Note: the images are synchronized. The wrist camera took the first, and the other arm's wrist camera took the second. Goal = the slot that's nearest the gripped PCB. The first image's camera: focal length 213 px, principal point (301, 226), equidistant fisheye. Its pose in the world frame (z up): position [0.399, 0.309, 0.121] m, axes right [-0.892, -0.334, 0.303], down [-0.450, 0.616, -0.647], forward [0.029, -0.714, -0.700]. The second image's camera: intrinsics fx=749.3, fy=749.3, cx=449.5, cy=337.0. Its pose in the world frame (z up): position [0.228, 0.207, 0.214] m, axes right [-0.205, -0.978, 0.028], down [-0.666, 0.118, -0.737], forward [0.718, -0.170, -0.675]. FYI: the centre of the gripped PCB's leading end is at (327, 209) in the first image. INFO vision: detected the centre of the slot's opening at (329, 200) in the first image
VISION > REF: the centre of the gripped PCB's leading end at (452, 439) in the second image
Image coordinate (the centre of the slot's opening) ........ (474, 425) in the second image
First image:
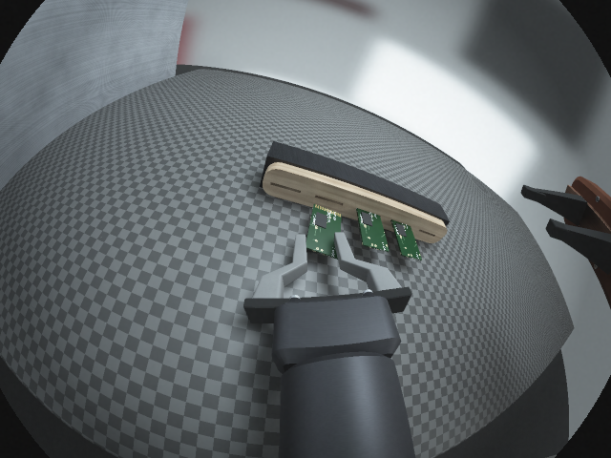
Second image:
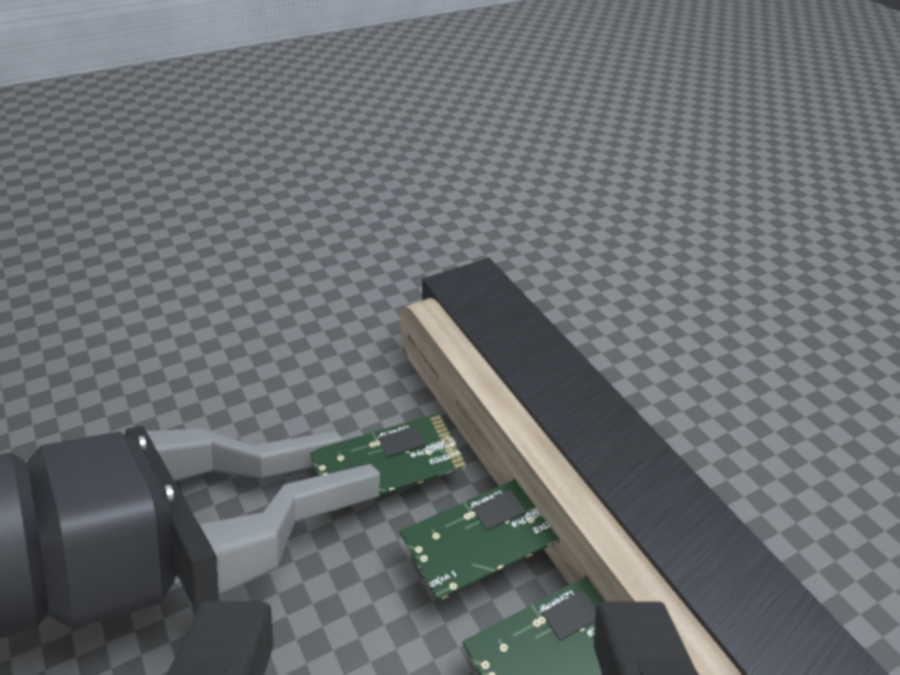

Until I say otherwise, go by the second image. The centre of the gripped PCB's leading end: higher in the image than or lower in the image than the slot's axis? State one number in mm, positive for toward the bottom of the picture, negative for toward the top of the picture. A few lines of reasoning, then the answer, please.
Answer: Tip at (452, 439), slot at (474, 425)
Gap along the axis ≈ 8.2 mm
Pushed straight in, it lands at (472, 431)
Its miss has a component of 4.9 px toward the bottom of the picture
Scale that way ≈ 2.87 px/mm
Offset = 4.9 / 2.87 = 1.7 mm
Final answer: 1.7
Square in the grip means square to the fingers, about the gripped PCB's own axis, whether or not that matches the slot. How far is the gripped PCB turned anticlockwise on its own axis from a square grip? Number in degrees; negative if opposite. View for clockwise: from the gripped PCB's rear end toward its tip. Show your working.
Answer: Across its tip, its midline runs from (439, 414) to (466, 466)
Square in the fingers, that would run from (439, 423) to (466, 456)
So it's rolled about 21° clockwise
Final answer: -21
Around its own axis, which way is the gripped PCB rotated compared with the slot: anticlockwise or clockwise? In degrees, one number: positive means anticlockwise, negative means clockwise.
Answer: -1
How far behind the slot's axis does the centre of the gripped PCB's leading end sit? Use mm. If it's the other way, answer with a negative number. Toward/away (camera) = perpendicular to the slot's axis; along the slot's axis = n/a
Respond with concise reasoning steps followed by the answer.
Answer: The second image: tip at (452, 439), slot at (474, 425)
The first image: tip at (327, 209), slot at (329, 200)
Let g be the gap along the axis, d the offset away from the second image's camera, and s the offset downward in the second image
s ≈ 1.7 mm
In the second image it looks 8.8 mm out along the axis: 0.93 g + 0.36 d = 8.8
In the first image it looks -2.0 mm across the axis (right is positive): -0.87 d + 0.49 s = -2.0
Solving: g = 8.2 mm, d = 3.3 mm
Final answer: 3.3
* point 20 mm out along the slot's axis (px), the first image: (330, 216)
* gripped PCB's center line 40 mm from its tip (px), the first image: (323, 245)
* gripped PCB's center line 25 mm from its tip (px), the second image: (384, 460)
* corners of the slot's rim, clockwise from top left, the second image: (456, 398), (493, 449), (493, 454), (455, 403)
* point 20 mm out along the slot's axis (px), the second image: (423, 446)
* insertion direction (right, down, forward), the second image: [0.88, -0.31, 0.37]
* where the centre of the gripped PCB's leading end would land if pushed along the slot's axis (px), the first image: (327, 203)
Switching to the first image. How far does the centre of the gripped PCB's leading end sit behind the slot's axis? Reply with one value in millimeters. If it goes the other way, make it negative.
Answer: 3.1
